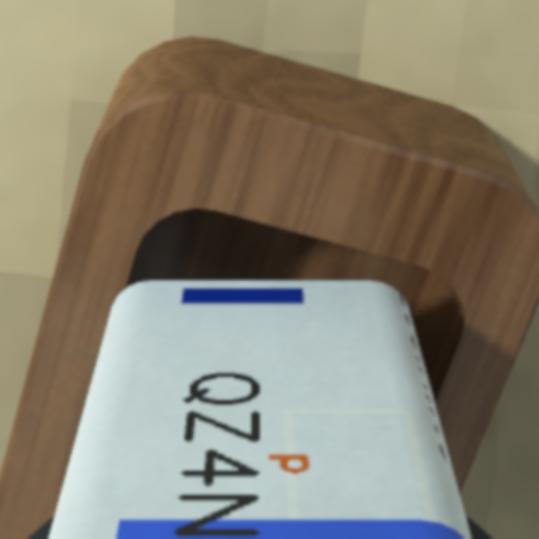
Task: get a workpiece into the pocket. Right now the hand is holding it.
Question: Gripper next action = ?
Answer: Roll the workpiece 17 degrees clockwise, as seen from its tail end. Then guide it straight in.
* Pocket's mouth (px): (270, 383)
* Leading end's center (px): (260, 412)
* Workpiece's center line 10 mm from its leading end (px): (260, 485)
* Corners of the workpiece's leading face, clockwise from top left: (109, 279), (410, 279), (400, 535), (119, 535)
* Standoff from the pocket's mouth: 3 mm
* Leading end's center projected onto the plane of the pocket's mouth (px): (260, 390)
